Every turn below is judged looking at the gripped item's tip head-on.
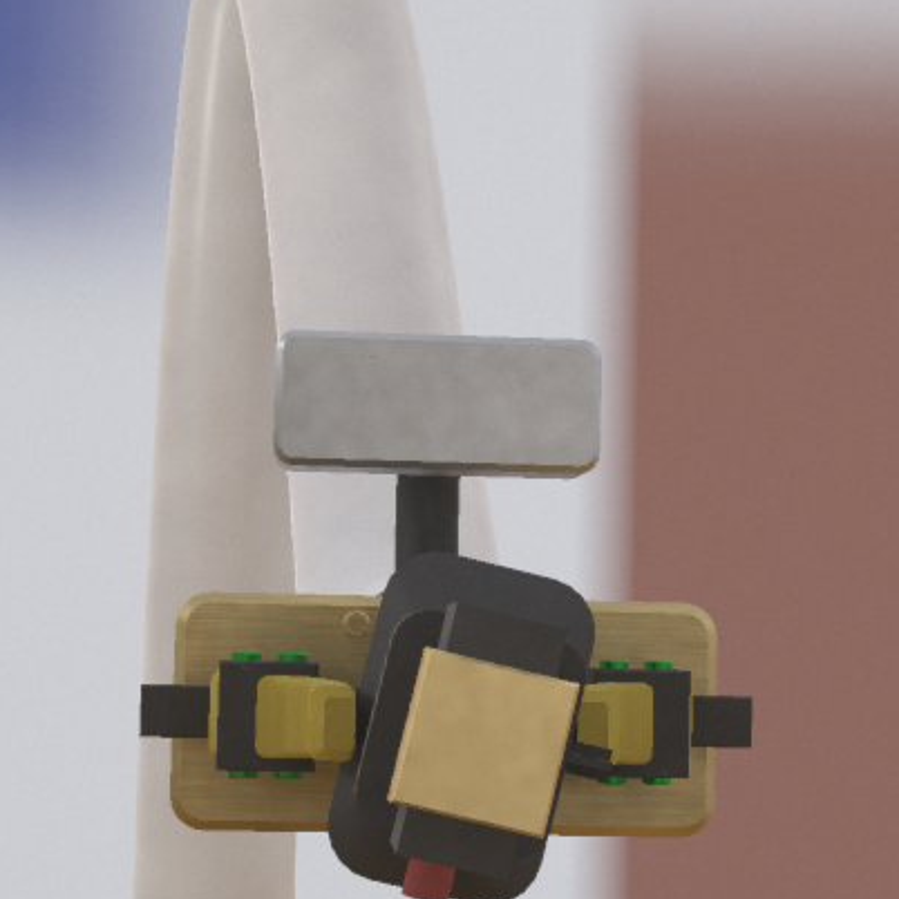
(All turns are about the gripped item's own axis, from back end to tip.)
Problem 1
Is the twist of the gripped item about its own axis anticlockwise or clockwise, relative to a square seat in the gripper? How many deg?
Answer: clockwise, 12°
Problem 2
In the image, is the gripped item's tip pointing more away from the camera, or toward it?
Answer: toward
